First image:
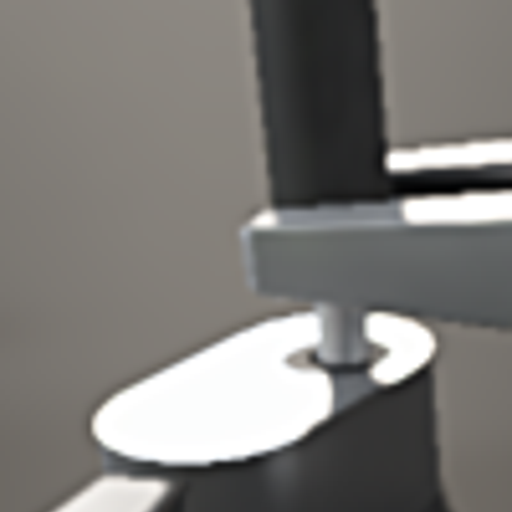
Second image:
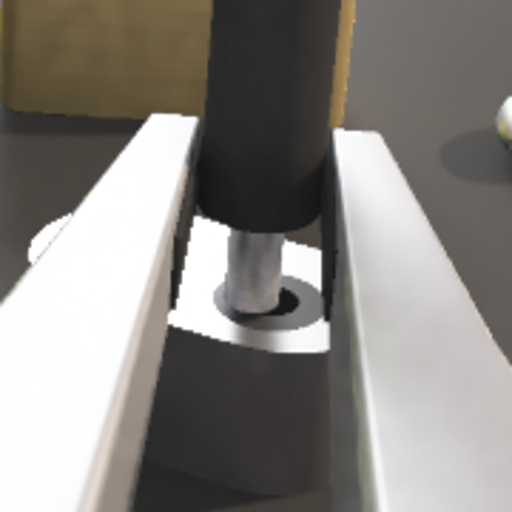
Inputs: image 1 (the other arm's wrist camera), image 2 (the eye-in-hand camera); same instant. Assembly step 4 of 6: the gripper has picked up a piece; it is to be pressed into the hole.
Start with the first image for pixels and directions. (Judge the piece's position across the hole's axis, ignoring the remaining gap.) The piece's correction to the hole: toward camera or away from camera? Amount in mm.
Away from camera, 2.3 mm.

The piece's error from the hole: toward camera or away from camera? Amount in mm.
Toward camera, 2.3 mm.

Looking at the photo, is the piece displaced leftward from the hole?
No
